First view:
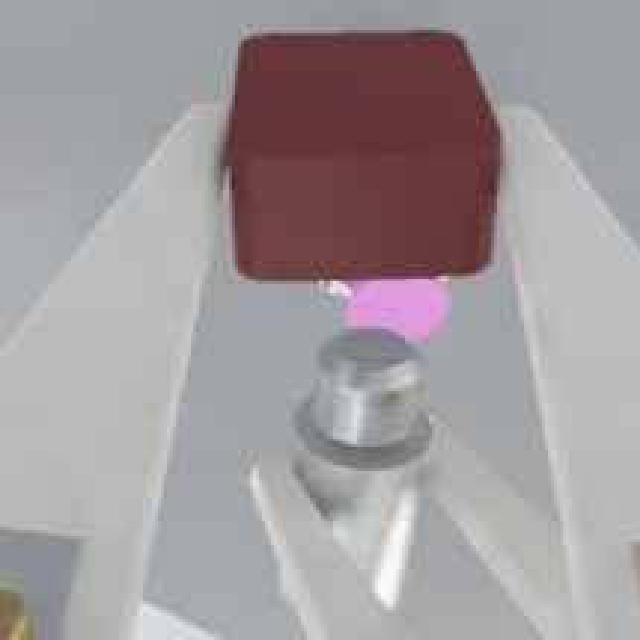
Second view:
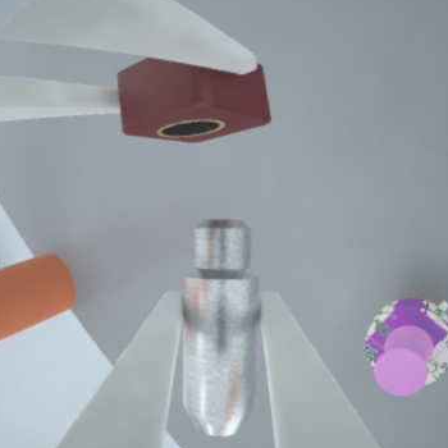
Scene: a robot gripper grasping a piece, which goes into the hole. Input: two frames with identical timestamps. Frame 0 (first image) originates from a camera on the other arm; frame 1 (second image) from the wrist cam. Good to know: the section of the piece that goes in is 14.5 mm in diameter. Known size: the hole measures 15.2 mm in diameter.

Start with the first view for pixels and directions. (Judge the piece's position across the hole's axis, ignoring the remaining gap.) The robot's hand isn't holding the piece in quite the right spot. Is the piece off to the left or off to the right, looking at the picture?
It's off to the right.
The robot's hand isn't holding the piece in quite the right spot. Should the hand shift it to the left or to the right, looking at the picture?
It should shift it to the left.
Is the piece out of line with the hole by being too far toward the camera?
No
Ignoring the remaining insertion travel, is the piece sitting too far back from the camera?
Yes.
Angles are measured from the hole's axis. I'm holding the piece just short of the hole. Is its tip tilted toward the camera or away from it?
Away from the camera.
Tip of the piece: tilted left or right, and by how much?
Right by 6°
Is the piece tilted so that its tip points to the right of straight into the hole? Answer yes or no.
yes
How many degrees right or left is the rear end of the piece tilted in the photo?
6° left.
